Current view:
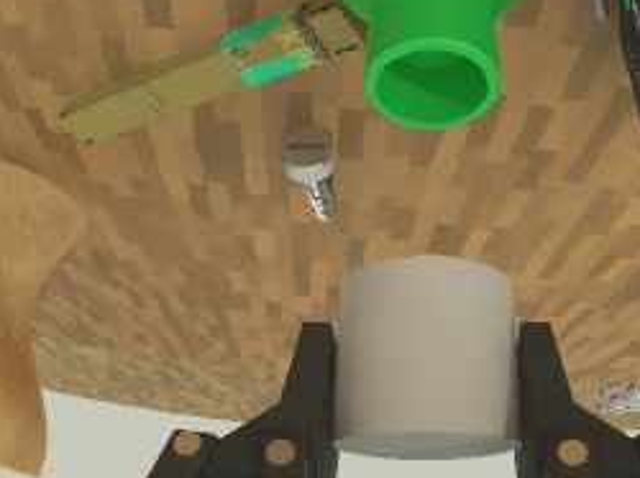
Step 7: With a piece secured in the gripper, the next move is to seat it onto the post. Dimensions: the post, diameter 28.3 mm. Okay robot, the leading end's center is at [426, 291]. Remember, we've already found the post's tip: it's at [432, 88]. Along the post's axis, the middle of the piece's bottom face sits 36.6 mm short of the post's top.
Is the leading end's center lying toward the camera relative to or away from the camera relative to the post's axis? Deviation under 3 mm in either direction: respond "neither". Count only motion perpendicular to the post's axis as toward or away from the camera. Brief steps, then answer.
Leading end at [426, 291], post at [432, 88]
Gap along the axis ≈ 36.6 mm
Pushed straight on, it lands at [426, 142]
Its miss has a component of 53.1 px away from the camera
Scale that way ≈ 2.86 px/mm
Offset = 53.1 / 2.86 = 18.6 mm
=> Away
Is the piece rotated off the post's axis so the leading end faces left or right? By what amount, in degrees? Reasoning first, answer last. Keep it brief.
Leading end at [426, 291]
30 mm back along its center line: [426, 440]
If it were straight, that would be at [426, 440]
The difference has a component of 0.0 px right
At about 5.56 px/mm, that's 0.0 / 5.56 = 0.0 mm
Its tail end leans asin(0.0 / 30) = 0° that way
=> 0°
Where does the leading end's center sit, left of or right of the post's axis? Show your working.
Leading end at [426, 291], post at [432, 88]
Gap along the axis ≈ 36.6 mm
Pushed straight on, it lands at [426, 142]
Its miss has a component of 5.7 px left
Scale that way ≈ 4.61 px/mm
Offset = 5.7 / 4.61 = 1.2 mm
=> Left
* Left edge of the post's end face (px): [366, 89]
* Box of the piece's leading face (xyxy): [341, 254, 512, 320]
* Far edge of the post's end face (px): [432, 128]
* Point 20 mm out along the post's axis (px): [432, 170]
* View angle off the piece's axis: 67°
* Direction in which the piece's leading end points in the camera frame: [0.00, -0.80, 0.60]
